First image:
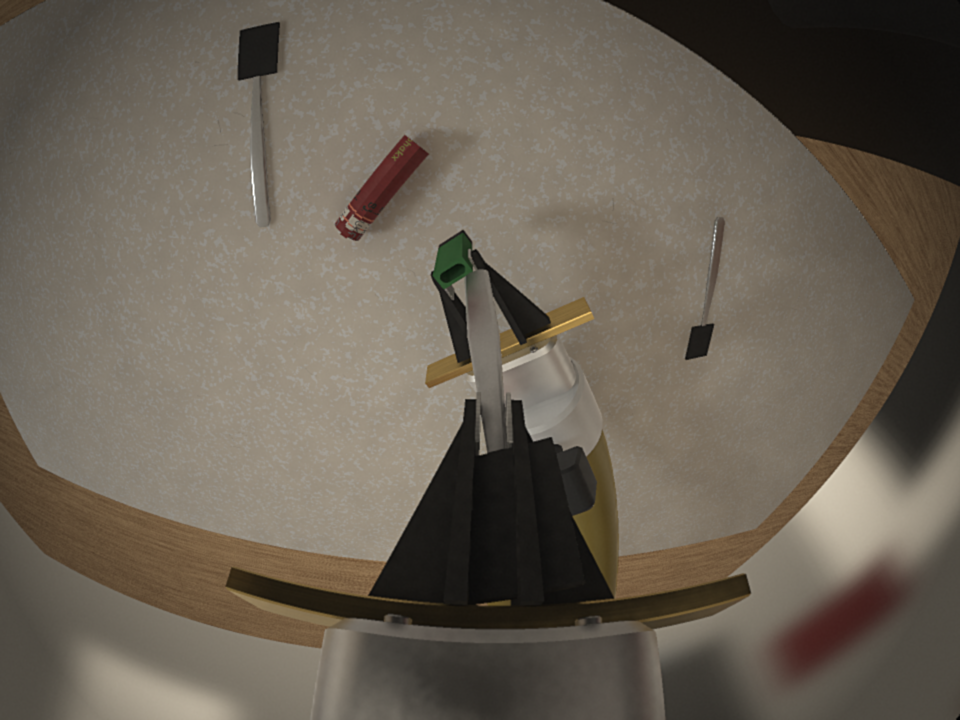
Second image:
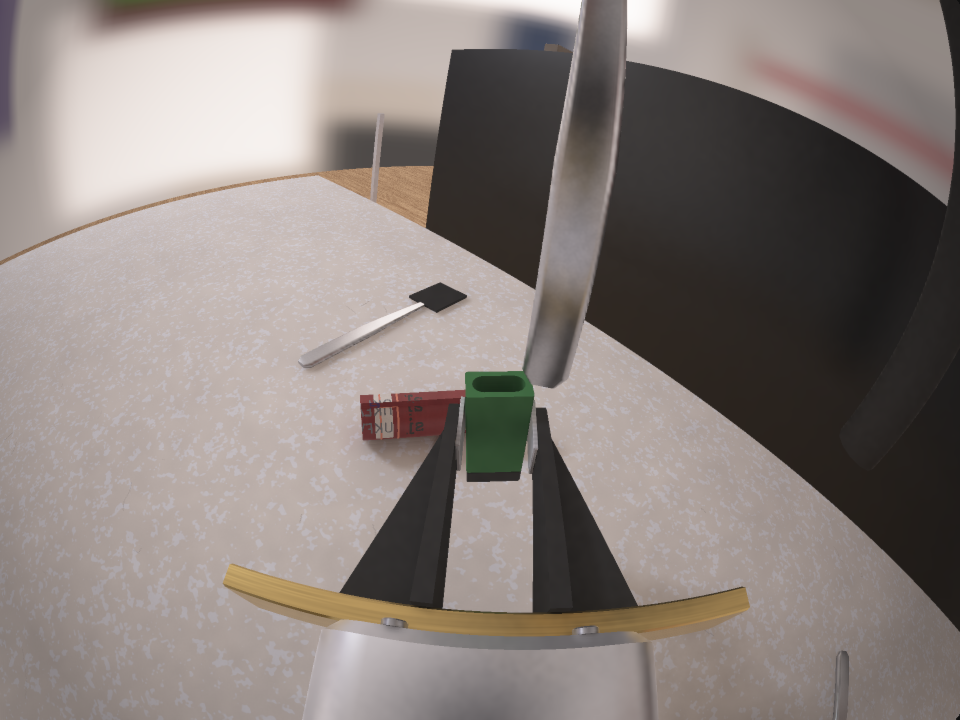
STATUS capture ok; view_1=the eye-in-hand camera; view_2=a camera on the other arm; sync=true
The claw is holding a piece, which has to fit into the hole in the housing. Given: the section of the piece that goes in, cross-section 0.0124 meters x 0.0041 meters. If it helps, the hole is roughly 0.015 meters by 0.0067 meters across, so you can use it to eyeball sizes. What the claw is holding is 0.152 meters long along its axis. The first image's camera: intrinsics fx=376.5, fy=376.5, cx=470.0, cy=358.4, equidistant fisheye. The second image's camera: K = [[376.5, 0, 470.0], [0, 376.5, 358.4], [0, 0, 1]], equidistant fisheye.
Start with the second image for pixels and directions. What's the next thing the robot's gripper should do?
Swing the piece's tail end 3 degrees left, pivoting on its leading end. Turn it 15 degrees counterclockwise, as seen from its tail end. Shift the piece 12 mm left and 3 mm away from the camera. Then guide it straight in.
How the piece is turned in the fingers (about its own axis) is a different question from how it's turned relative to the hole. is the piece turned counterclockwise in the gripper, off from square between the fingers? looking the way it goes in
yes
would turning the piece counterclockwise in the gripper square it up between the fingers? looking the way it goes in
no
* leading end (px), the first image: (475, 272)
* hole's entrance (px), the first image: (452, 273)
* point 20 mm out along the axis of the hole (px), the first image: (450, 291)
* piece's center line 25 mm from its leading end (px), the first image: (478, 296)
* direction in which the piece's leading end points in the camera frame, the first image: [-0.04, -0.61, 0.79]
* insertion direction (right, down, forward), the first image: [0.00, -0.63, 0.78]
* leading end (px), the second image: (542, 383)
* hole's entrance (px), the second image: (499, 383)
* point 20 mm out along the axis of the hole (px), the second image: (503, 323)
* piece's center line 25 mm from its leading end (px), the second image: (561, 301)
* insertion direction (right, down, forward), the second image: [0.00, 0.78, 0.63]
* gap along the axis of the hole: 4 mm
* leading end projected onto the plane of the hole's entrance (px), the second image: (540, 395)
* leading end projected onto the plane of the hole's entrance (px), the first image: (475, 269)
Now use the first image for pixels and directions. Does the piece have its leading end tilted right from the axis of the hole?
no
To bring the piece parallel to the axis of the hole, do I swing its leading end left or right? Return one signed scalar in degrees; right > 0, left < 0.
2
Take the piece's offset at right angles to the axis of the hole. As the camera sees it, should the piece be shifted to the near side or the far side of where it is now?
the far side
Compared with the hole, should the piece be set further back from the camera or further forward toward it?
Further back
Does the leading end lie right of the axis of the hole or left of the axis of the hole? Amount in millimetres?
12 mm right
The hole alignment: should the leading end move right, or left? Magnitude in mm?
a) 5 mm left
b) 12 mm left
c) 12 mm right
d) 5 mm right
b
